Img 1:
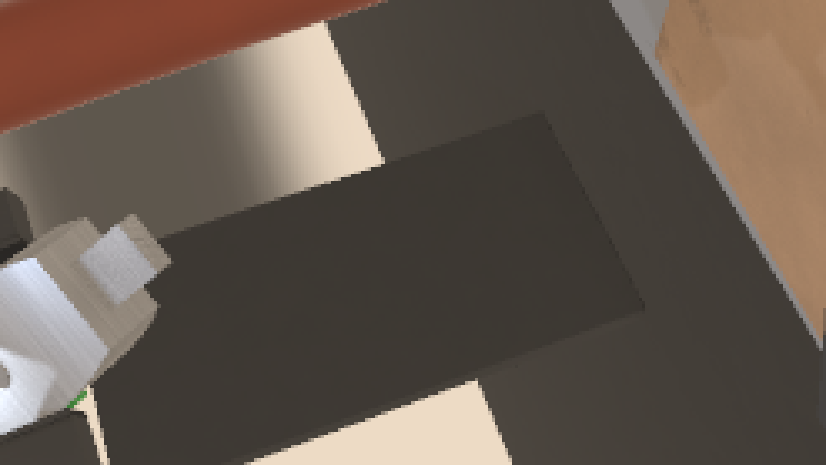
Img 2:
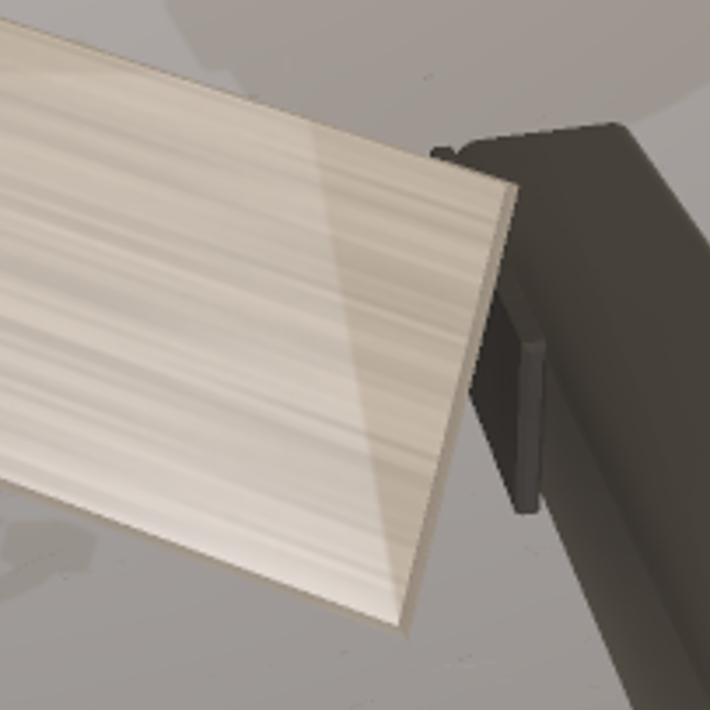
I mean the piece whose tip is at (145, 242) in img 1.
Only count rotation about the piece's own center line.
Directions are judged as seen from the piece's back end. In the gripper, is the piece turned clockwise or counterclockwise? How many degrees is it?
clockwise, 26°

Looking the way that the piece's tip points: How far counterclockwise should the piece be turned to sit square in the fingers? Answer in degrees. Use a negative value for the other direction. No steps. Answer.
26

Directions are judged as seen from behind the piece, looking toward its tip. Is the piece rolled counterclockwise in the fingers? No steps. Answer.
no

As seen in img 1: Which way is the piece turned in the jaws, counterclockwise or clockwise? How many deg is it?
counterclockwise, 26°

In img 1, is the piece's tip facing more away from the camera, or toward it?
toward
